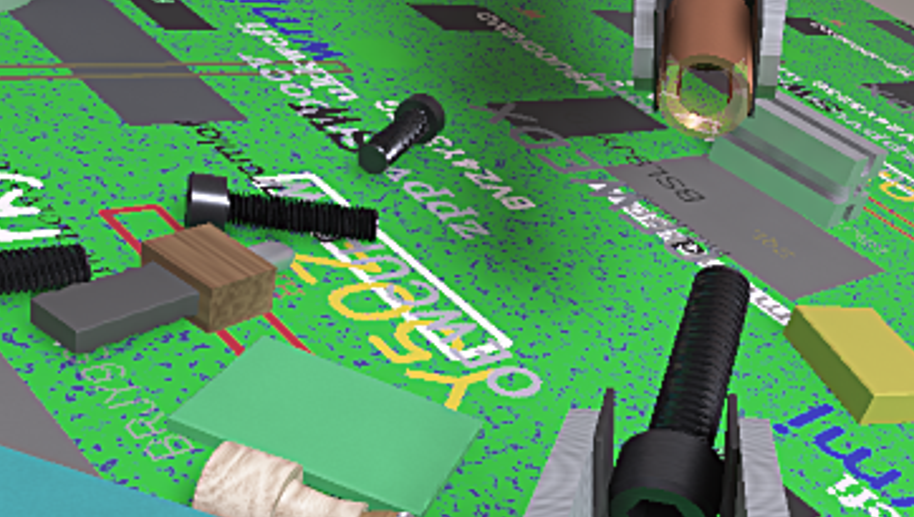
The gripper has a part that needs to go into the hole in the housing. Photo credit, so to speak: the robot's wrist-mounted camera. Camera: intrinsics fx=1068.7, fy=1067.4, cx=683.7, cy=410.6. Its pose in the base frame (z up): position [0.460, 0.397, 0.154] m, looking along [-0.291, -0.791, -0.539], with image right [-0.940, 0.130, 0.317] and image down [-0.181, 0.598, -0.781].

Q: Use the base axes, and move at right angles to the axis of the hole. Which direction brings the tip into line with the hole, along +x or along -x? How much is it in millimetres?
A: +x, 4 mm

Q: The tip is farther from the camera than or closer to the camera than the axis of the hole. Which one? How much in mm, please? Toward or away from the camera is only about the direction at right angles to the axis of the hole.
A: 0 mm

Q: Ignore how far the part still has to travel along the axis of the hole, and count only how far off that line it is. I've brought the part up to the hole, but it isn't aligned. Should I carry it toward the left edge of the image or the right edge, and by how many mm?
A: The left edge, 5 mm

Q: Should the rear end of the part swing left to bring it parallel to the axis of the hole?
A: no

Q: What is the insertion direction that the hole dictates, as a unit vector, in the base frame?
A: [-0.10, -0.97, 0.24]

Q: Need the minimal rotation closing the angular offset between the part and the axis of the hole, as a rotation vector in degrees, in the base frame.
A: [3, 2, 9]

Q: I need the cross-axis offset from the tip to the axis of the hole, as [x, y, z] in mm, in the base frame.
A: [4.4, -0.8, -1.3]
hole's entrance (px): (704, 97)
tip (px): (722, 286)
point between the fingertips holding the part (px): (668, 464)
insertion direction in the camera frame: [0.04, -0.75, 0.66]
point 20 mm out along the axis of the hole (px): (700, 157)

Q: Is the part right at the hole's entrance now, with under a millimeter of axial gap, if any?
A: no
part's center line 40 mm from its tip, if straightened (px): (717, 481)
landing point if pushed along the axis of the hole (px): (727, 98)
